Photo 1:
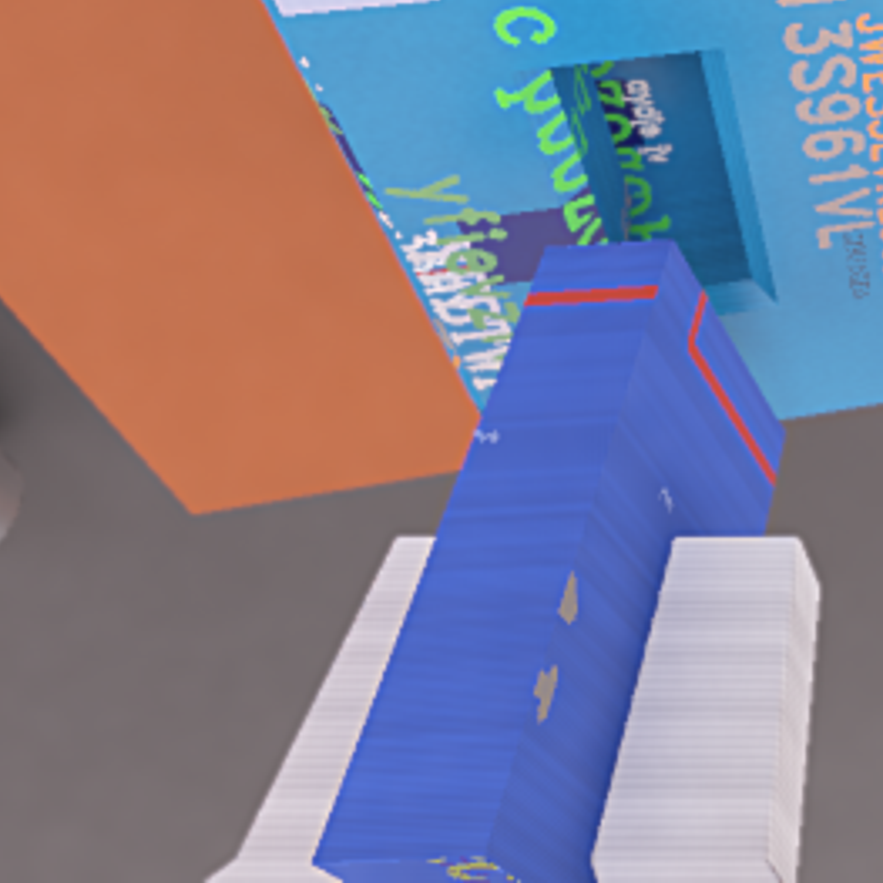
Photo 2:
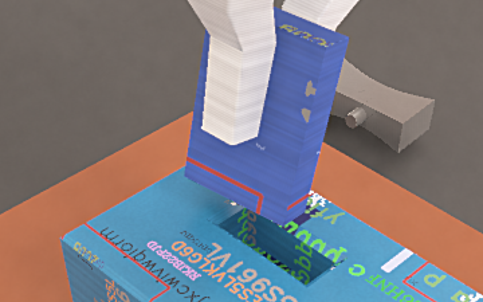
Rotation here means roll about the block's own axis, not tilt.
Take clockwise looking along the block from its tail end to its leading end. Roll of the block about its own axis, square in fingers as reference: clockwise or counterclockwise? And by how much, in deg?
Counterclockwise, 6°
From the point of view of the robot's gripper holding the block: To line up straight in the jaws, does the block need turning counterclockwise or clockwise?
Clockwise
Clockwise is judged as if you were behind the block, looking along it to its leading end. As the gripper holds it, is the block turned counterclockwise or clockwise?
Counterclockwise
